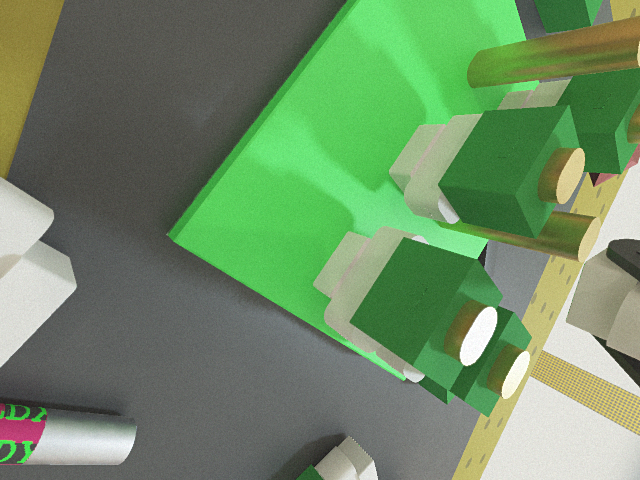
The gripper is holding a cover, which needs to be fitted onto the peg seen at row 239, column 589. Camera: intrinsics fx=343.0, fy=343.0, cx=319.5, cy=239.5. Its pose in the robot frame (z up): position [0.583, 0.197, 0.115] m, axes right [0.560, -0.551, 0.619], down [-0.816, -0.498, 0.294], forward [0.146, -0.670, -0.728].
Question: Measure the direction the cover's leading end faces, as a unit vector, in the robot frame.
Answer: [0.04, -0.03, -1.00]
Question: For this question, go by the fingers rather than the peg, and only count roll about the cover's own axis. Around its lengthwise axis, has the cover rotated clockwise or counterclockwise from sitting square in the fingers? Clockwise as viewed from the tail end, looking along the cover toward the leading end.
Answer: clockwise
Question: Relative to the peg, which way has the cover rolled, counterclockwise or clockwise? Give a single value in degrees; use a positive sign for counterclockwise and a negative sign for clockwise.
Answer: -44
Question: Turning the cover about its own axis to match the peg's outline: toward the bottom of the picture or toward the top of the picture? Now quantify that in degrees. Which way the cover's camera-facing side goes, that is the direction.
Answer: down, 44 deg
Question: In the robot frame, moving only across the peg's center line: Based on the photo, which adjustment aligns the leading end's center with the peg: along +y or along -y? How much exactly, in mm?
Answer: -y, 9.9 mm
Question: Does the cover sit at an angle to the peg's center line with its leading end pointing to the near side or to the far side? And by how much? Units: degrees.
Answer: near side, 3 deg
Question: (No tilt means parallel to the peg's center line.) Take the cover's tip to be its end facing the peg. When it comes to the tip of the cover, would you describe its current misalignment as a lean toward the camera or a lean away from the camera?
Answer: Toward
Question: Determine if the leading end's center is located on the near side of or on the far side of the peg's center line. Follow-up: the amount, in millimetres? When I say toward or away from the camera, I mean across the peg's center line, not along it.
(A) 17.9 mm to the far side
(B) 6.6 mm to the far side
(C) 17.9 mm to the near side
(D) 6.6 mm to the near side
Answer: C
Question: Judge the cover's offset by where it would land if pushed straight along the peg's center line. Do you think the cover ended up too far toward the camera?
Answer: Yes
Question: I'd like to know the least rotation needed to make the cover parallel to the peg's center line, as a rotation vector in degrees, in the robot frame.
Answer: [-5, 2, 0]
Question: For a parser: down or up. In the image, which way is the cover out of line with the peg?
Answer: down
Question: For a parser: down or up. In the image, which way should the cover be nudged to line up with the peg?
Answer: up
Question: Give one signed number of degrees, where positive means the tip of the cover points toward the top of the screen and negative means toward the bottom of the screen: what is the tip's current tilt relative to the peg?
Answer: 4
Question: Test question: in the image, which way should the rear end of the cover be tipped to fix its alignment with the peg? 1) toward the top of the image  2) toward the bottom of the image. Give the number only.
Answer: 1
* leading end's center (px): [591, 280]
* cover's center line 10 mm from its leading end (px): [629, 293]
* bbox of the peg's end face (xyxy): [578, 217, 600, 262]
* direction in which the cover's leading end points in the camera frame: [-0.58, -0.31, 0.75]
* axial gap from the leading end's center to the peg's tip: 9.4 mm
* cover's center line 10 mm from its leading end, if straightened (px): [630, 291]
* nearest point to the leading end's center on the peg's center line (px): [620, 246]
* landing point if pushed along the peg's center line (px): [559, 271]
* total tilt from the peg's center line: 5 deg
